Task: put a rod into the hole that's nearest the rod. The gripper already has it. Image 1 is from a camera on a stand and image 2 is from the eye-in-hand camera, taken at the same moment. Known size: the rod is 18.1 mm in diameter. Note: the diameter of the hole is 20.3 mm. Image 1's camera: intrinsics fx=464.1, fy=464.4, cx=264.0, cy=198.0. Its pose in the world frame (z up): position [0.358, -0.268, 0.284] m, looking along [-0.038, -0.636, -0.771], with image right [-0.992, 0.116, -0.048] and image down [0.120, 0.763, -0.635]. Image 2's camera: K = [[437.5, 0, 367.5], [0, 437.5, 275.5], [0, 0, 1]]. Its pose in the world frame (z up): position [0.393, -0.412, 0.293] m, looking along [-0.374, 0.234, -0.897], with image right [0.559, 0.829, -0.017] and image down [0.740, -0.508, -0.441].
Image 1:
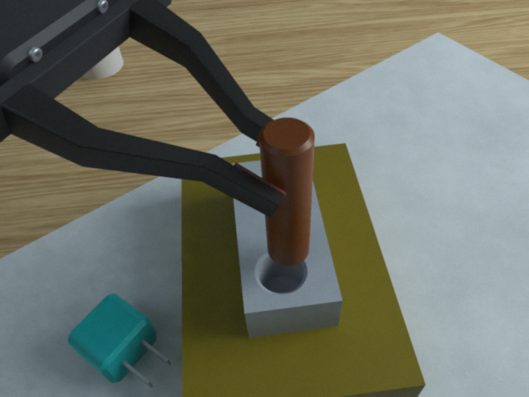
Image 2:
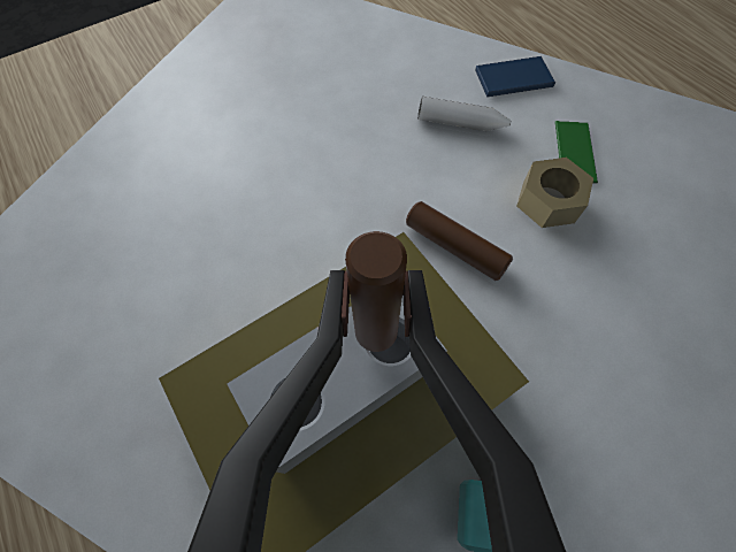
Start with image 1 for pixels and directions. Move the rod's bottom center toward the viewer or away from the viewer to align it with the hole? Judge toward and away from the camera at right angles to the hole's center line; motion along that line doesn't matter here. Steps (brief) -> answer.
Image 1: bottom at [288, 250], hole at [280, 270]
Image 2: bottom at [376, 332], hole at [390, 340]
Let g be the gap along the axis, d the offset away from image 1's camera, and s the offset to the right in image 1
s ≈ 3.5 mm
In image 1 it looks 8.8 mm out along the axis: 0.51 g + 0.86 d - 0.01 s = 8.8
In image 2 it looks 2.7 mm out along the axis: 0.31 g - 0.52 d + 0.79 s = 2.7
Solving: g = 8.5 mm, d = 5.2 mm
=> Toward
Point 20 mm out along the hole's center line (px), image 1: [279, 245]
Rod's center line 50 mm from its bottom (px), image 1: [287, 171]
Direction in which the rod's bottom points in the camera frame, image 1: [0.05, 0.64, 0.77]
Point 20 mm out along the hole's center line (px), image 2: [391, 324]
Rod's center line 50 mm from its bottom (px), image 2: [376, 282]
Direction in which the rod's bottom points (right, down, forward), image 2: [0.02, 0.44, 0.90]
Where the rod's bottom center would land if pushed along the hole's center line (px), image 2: [376, 338]
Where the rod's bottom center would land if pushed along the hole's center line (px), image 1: [288, 260]
